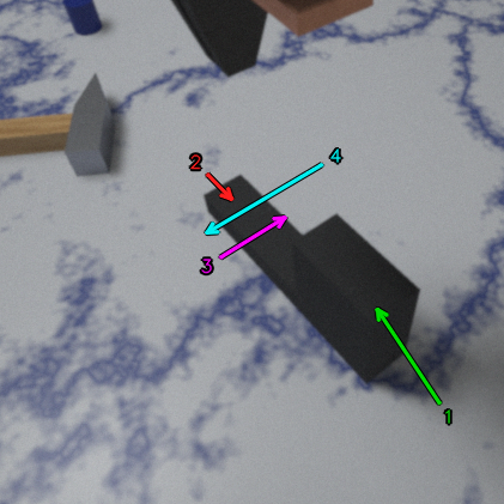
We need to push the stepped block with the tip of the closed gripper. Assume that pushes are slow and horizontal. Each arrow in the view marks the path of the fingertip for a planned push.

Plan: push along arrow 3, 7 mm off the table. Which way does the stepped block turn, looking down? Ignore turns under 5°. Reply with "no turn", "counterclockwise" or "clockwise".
clockwise
